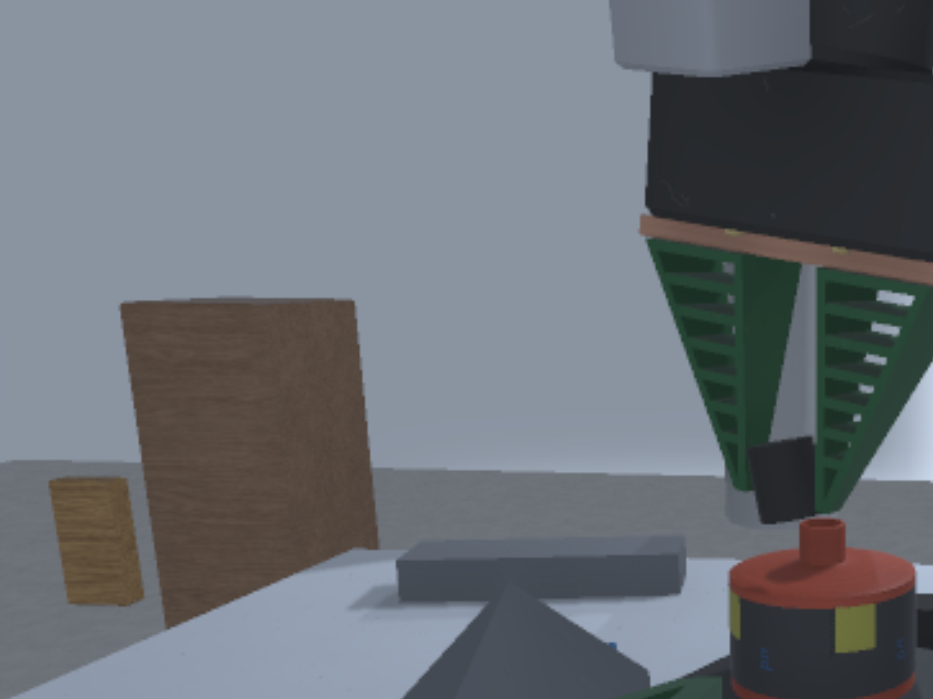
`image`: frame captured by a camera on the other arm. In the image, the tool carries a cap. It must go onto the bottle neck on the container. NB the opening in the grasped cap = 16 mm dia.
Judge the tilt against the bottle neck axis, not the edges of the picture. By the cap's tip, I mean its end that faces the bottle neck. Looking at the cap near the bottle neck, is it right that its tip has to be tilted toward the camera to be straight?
No
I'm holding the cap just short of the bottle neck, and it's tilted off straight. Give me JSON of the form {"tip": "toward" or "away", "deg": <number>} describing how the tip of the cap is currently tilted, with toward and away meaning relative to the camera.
{"tip": "toward", "deg": 6.3}
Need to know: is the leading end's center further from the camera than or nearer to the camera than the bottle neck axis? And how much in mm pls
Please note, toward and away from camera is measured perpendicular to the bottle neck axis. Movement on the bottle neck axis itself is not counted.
Can't tell exactly from this view: somewhere between 14.0 mm nearer and 0.0 mm. I'd look again from closer, or from another side.
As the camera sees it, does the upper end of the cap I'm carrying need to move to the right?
Yes
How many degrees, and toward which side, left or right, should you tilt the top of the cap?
10.1 degrees, right
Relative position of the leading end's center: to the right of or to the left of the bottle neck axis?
left
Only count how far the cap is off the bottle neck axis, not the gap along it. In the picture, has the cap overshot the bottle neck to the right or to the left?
It has overshot to the left.
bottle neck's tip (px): [822, 522]
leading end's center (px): [794, 517]
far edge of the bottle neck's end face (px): [821, 517]
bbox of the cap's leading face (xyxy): [760, 509, 827, 524]
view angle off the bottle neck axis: 76.7 degrees
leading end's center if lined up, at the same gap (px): [822, 507]
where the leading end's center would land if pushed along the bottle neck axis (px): [794, 532]
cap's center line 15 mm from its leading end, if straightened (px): [793, 466]
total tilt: 11.9 degrees
